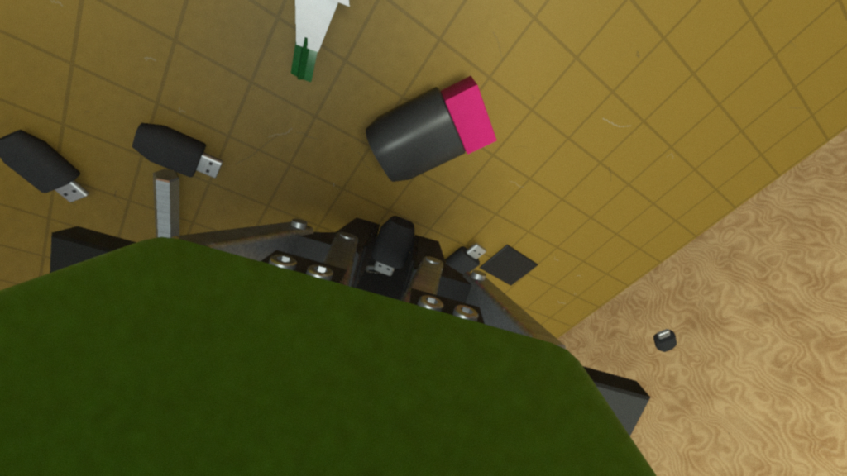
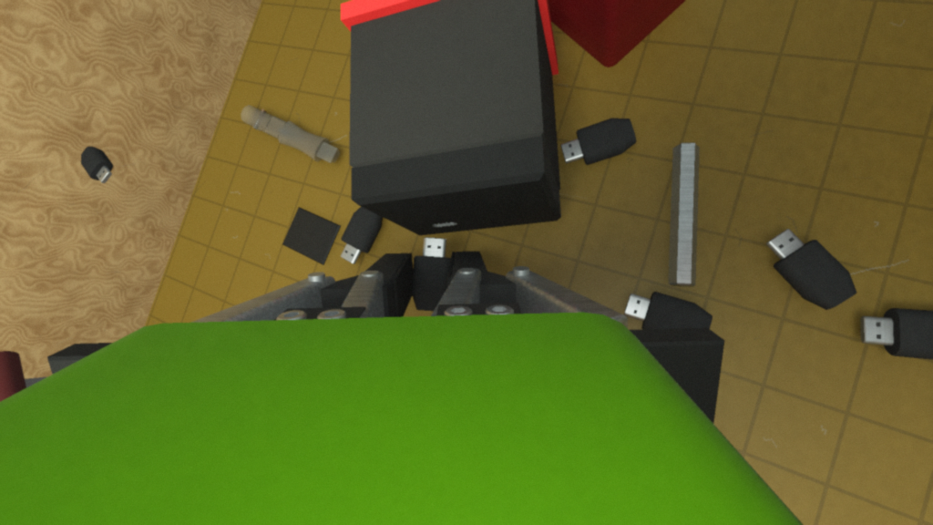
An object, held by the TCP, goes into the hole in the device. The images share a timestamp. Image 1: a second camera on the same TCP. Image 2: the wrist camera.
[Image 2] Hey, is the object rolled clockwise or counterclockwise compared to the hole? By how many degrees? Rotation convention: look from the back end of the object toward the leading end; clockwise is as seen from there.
Clockwise, 19°
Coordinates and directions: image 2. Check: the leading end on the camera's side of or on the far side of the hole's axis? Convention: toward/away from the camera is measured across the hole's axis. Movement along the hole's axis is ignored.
Camera's side
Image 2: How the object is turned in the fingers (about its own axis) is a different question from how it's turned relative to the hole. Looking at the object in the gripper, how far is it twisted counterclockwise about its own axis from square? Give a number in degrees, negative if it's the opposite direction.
-3
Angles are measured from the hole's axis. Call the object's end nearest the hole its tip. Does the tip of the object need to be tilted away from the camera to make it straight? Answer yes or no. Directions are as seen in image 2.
yes
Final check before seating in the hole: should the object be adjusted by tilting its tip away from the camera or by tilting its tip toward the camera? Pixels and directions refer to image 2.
It should be adjusted by tilting its tip 5° away from the camera.
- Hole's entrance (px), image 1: (376, 269)
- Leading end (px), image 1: (382, 271)
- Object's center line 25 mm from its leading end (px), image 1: (401, 225)
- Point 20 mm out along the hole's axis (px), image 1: (384, 235)
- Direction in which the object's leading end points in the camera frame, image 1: [-0.35, 0.76, 0.54]
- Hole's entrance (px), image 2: (444, 224)
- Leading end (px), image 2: (435, 238)
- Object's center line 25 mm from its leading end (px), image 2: (430, 306)
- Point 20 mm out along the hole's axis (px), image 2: (446, 276)
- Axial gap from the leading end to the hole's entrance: 6.8 mm
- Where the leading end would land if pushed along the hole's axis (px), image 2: (434, 220)
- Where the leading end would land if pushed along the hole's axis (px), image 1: (379, 282)
